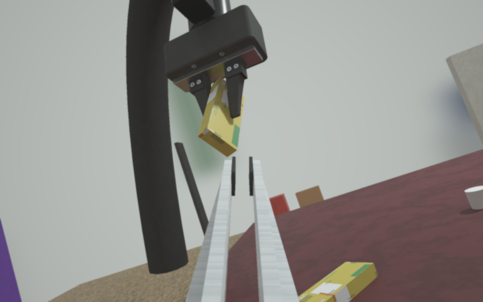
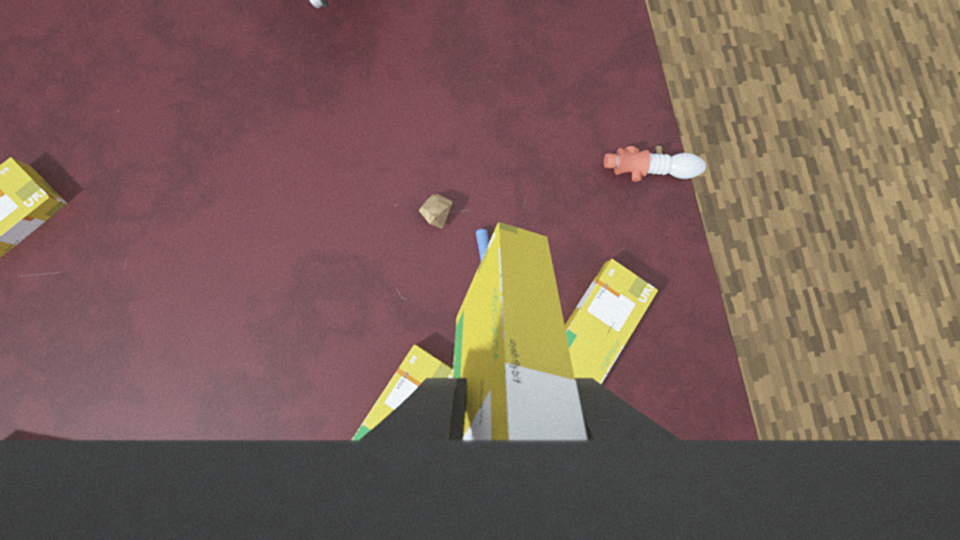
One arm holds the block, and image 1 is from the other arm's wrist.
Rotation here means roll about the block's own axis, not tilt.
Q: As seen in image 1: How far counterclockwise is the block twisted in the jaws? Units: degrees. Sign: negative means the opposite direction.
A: 20
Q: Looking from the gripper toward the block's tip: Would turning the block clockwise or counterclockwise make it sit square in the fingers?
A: counterclockwise
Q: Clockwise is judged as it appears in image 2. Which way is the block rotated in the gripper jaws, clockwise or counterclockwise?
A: clockwise
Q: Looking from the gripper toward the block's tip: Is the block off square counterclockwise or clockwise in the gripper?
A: clockwise
